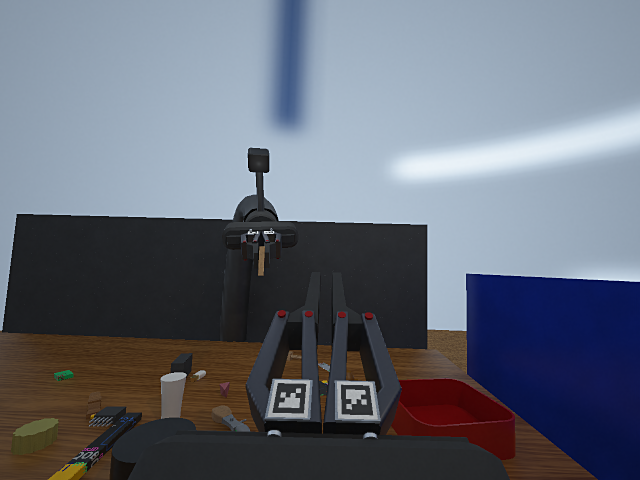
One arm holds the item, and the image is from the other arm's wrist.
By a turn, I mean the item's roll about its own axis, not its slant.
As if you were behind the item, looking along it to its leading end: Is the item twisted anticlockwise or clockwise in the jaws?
anticlockwise
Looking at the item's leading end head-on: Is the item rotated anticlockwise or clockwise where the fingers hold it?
clockwise
